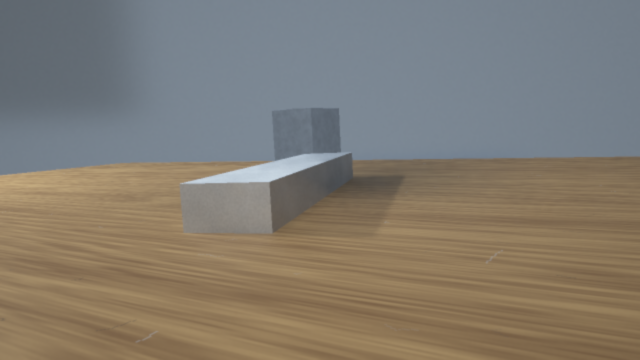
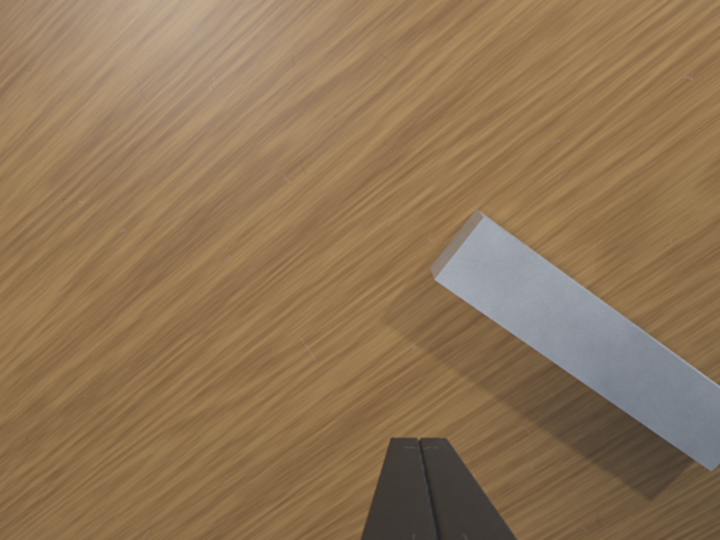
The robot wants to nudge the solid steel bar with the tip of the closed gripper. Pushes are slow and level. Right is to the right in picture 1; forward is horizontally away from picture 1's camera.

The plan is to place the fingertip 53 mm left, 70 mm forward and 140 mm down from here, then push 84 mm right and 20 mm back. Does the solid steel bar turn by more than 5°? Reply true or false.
true
